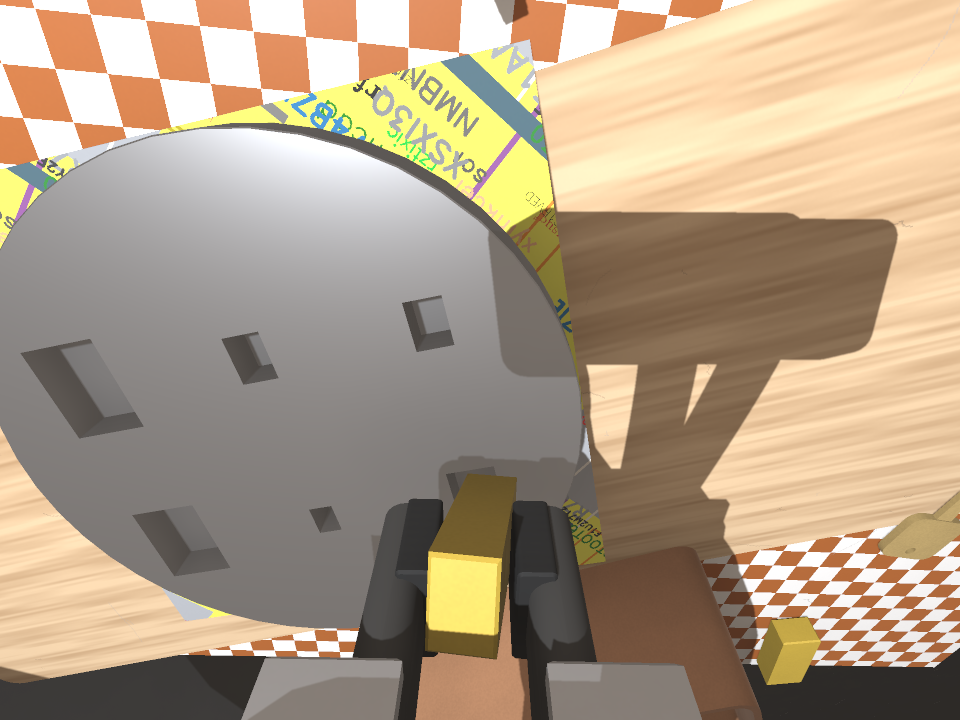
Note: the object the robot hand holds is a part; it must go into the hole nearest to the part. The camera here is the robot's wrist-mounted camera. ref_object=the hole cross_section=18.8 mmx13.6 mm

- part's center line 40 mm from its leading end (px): x=466, y=593
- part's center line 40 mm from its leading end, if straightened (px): x=492, y=668
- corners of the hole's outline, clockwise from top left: x=445, y=474, x=493, y=466, x=506, y=516, x=461, y=523
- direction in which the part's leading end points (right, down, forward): [0.12, -0.08, 0.99]
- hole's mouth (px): x=476, y=495
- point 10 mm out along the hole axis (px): x=476, y=521
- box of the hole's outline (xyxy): [445, 466, 506, 523]
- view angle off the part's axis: 21°
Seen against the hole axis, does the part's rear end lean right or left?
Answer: left
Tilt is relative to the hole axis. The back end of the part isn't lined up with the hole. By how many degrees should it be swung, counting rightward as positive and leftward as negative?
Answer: +7°
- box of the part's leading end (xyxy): [467, 475, 514, 541]
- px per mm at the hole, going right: 3.5
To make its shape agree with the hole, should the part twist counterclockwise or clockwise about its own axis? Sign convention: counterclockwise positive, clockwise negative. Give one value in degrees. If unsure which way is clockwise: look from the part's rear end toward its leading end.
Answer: 13
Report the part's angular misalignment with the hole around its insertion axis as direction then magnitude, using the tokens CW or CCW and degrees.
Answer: CW 13
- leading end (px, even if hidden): x=490, y=508
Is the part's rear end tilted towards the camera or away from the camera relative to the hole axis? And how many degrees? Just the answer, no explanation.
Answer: towards, 23°
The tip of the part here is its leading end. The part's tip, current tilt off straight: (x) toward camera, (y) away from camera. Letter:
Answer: y
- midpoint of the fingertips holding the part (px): x=477, y=540
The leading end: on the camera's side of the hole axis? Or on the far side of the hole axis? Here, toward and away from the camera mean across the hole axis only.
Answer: camera's side
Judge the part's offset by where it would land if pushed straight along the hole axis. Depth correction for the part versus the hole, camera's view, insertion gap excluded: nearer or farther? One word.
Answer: farther
